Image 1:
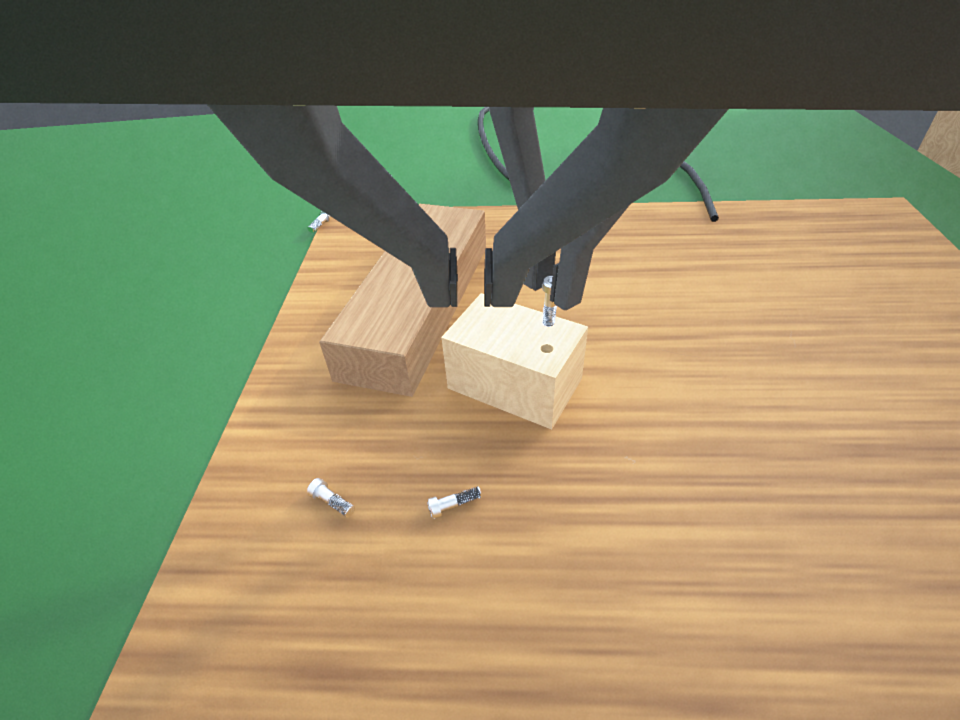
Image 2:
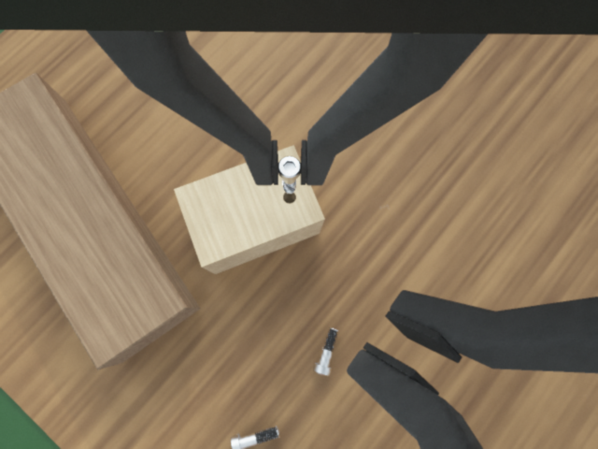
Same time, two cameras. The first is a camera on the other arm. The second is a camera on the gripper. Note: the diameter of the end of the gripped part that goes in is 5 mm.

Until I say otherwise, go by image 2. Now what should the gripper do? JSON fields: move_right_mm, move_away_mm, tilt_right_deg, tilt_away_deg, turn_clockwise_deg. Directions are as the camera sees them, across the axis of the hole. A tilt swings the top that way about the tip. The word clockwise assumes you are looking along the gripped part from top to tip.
{"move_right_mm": 0.0, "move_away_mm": -0.1, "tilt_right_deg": 0, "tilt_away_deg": -4, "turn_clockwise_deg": 0}
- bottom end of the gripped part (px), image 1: (548, 323)
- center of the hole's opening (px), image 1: (546, 348)
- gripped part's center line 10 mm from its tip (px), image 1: (550, 302)
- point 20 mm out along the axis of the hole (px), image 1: (548, 310)
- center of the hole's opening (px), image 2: (289, 197)
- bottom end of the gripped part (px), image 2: (289, 187)
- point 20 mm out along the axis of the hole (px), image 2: (289, 182)
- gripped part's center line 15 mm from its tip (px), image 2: (289, 172)
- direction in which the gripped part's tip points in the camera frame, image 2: [-0.02, 0.27, 0.96]
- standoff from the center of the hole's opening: 13.4 mm
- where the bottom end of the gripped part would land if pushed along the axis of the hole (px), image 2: (289, 197)
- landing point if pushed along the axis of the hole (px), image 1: (546, 348)
